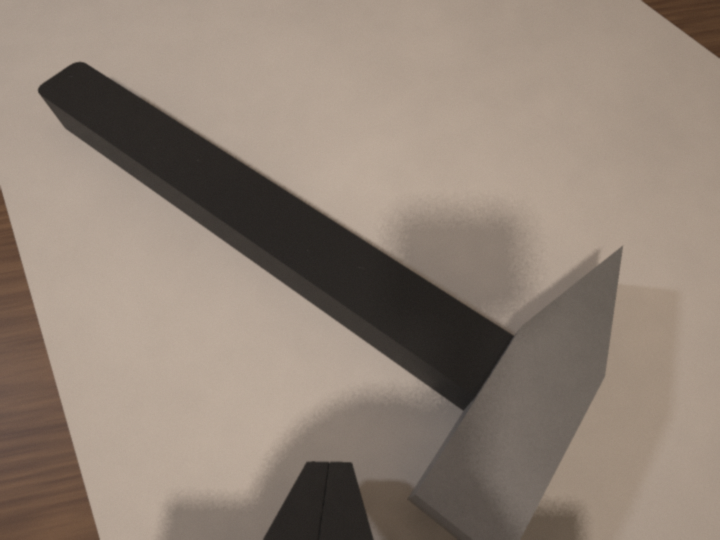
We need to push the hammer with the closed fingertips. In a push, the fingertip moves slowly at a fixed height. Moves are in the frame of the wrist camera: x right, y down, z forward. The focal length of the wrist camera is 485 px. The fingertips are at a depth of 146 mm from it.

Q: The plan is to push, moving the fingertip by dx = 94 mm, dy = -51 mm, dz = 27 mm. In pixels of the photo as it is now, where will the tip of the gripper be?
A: [598, 293]

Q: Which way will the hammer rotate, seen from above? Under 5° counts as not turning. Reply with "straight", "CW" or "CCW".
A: CW
